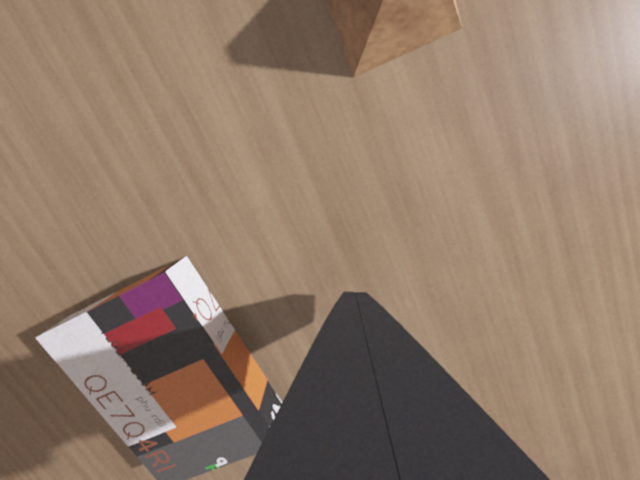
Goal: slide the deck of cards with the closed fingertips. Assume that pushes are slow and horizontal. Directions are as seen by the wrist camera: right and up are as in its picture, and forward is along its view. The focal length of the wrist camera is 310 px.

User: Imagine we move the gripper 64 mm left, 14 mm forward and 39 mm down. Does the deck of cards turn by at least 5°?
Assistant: Yes.

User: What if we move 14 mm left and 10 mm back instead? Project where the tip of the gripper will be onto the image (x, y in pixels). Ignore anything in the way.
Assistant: (317, 311)

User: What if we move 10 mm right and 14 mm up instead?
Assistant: (380, 270)
